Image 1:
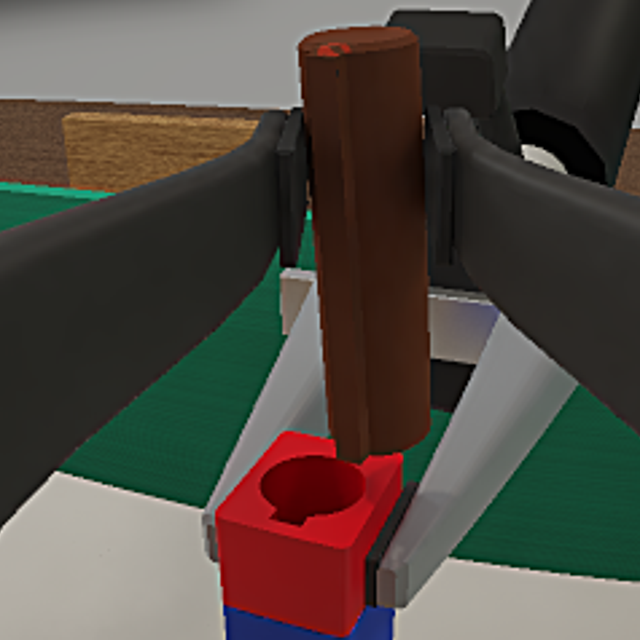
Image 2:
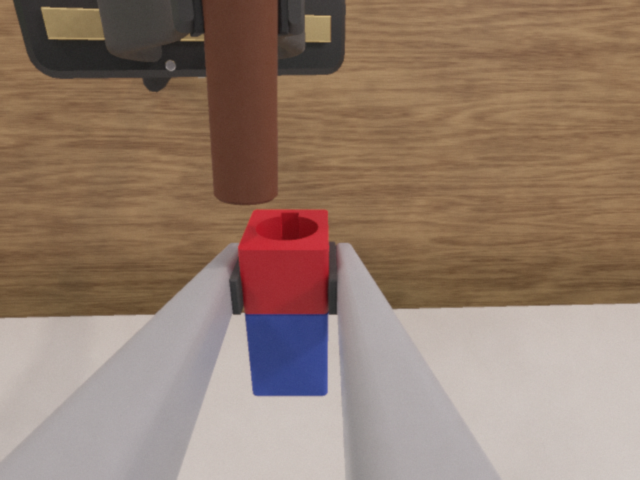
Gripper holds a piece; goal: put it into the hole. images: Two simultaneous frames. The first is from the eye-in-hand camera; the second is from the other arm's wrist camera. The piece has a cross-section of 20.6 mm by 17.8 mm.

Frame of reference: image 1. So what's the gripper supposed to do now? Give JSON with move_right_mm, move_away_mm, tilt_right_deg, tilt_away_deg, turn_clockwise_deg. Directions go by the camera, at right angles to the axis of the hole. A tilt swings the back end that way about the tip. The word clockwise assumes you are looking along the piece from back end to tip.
{"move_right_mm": -11.7, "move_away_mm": -0.8, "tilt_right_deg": 3, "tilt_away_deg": 3, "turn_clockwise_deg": -7}
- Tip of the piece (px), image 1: x=379, y=429
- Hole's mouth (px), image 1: x=313, y=484
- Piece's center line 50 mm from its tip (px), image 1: x=365, y=155
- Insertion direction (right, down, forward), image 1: [0.02, 0.96, 0.26]
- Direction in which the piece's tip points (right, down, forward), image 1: [0.08, 0.95, 0.30]
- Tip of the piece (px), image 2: x=246, y=197
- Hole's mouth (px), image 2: x=287, y=227
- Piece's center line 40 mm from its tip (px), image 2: x=241, y=40
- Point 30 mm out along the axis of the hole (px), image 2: x=283, y=126
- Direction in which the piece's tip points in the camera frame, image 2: [-0.04, 0.93, 0.38]
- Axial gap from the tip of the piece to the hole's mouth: 11.3 mm
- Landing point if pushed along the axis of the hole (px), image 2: x=249, y=233
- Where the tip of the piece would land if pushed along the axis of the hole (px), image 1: x=378, y=481

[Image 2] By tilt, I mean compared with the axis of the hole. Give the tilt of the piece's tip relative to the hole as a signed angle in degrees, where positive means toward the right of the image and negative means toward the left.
-2.7°
